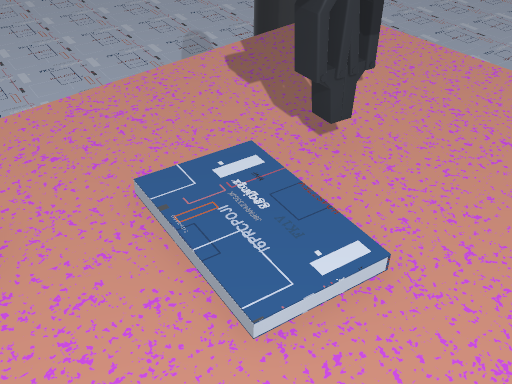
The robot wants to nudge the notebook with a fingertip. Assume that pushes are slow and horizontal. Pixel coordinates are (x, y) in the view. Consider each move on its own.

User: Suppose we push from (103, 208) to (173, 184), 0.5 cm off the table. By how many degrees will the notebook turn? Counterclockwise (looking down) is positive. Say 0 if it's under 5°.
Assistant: -17

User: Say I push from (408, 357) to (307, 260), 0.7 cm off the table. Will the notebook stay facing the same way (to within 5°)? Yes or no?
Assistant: Yes

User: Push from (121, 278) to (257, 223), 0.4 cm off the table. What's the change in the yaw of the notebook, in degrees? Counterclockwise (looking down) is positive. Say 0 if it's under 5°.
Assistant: 0

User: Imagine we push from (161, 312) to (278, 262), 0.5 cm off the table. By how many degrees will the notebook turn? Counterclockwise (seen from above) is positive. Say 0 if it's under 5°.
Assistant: 24

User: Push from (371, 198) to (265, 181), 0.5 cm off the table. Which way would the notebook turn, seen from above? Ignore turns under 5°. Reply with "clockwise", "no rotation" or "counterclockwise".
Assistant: counterclockwise

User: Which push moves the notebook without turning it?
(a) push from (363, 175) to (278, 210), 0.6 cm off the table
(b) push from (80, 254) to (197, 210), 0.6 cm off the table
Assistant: (a)
